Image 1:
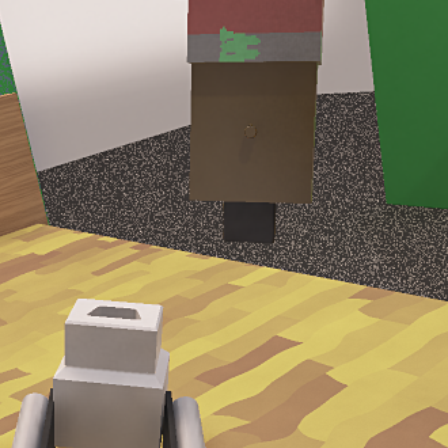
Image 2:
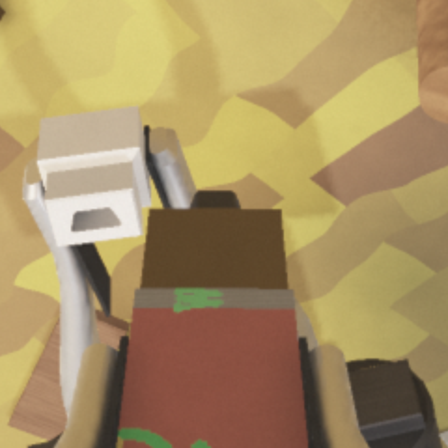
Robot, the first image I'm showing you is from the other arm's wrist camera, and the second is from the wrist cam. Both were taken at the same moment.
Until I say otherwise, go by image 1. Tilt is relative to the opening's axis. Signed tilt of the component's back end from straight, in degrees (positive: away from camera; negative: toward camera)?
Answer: +9°
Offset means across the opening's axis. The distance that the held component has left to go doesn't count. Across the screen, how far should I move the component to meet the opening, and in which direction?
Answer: 21.6 mm to the left
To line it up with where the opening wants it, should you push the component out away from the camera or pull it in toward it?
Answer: Pull in
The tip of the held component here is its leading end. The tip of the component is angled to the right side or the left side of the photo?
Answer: It is angled to the right side.
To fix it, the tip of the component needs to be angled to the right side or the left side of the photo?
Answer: It needs to be angled to the left side.
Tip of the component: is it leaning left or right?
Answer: Right.
